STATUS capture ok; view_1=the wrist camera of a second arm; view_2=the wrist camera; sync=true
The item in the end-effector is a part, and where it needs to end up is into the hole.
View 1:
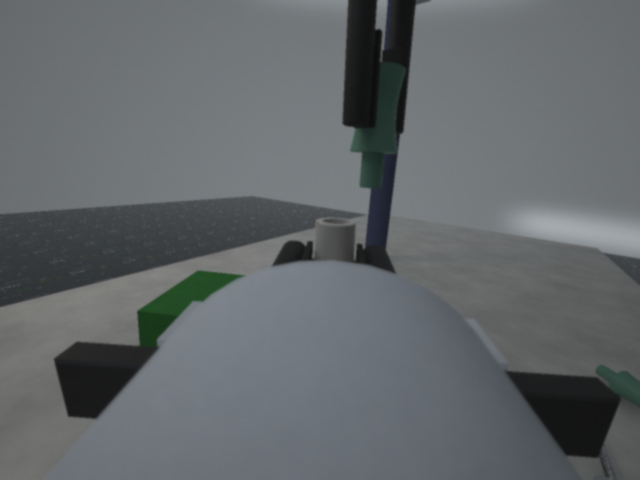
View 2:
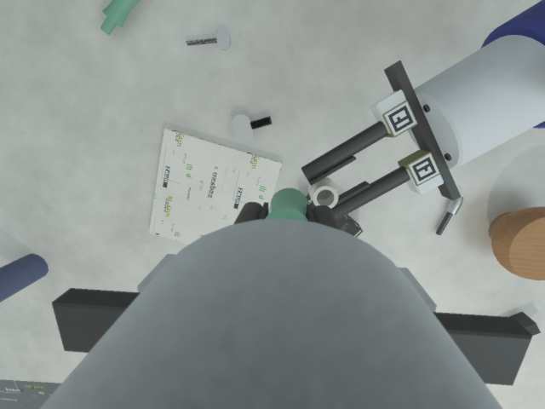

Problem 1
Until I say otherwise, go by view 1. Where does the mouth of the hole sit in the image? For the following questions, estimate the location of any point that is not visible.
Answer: (336, 221)

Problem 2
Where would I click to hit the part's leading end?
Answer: (370, 187)

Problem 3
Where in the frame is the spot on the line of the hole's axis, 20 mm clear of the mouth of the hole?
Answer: (338, 171)

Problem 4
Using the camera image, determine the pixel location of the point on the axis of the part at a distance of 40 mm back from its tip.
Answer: (378, 93)

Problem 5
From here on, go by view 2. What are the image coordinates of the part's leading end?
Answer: (290, 198)

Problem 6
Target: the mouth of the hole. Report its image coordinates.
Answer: (325, 198)

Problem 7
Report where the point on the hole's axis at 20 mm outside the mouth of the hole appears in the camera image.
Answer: (329, 207)

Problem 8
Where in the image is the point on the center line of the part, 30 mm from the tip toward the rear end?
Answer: (288, 215)

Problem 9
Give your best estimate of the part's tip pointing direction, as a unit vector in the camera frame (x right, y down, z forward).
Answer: [0.09, -0.29, 0.95]

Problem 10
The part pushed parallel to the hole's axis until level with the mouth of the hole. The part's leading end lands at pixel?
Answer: (290, 192)

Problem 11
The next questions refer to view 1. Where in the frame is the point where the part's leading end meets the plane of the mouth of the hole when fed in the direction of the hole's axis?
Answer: (368, 215)

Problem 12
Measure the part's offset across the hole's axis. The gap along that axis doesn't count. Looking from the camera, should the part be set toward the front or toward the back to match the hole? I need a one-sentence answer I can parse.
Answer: It should be set toward the front.

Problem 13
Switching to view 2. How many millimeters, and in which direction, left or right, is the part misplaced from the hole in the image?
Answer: 22 mm, left

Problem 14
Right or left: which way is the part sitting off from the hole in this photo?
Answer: left
